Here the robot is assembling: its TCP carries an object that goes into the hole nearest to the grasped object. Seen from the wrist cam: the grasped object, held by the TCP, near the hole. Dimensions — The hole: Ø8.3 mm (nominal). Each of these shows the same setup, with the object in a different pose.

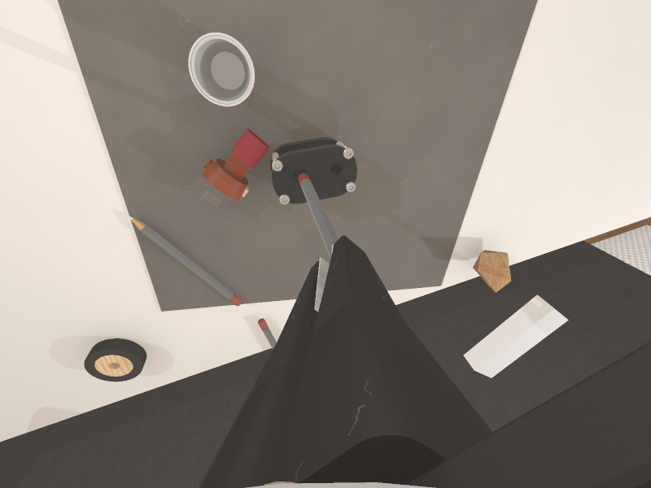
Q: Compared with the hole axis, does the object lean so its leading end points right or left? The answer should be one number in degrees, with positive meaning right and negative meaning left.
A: 0

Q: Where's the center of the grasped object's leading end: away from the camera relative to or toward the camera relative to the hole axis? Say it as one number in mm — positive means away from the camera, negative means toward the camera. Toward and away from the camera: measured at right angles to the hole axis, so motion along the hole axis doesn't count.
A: 1.8

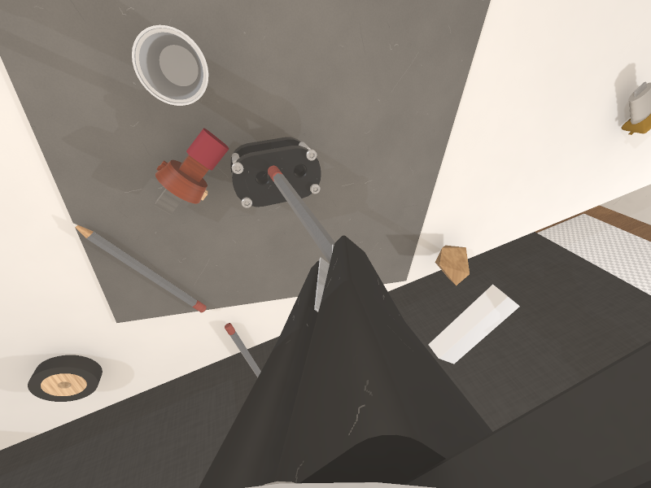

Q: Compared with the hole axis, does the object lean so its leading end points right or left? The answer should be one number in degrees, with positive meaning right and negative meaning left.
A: -6

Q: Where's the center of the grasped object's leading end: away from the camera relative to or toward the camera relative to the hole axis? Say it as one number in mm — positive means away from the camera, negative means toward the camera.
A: -3.1

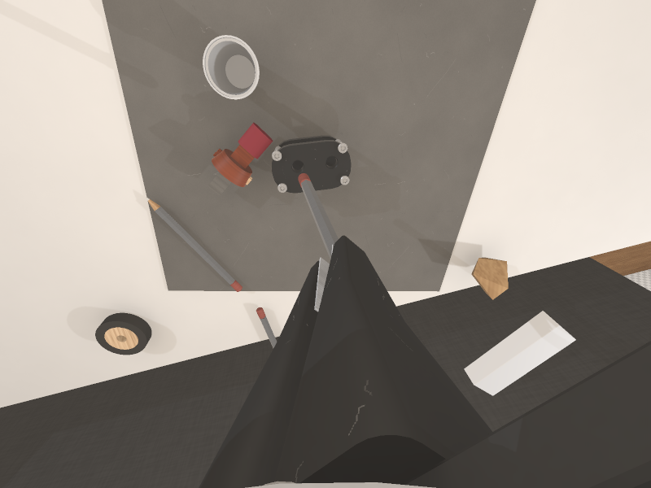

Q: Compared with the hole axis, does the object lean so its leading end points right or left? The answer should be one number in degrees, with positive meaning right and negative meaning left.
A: -8

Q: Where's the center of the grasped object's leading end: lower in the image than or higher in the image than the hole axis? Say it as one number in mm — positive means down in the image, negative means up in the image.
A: 2.6

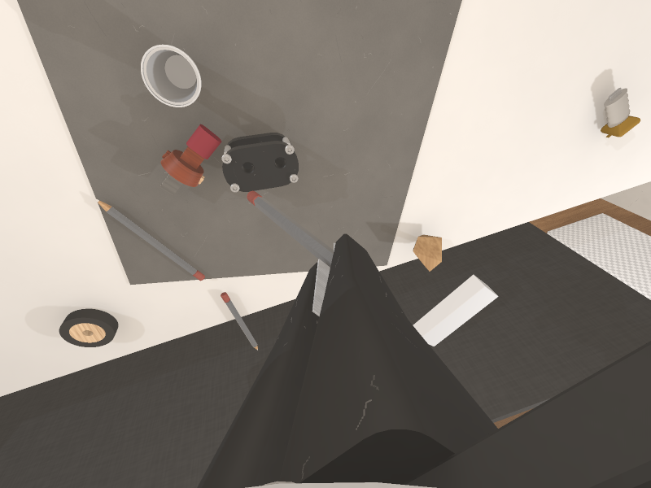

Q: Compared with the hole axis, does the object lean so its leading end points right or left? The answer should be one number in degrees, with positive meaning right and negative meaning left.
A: -21

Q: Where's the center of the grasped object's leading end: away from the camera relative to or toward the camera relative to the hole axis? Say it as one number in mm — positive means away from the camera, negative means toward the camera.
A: 1.0
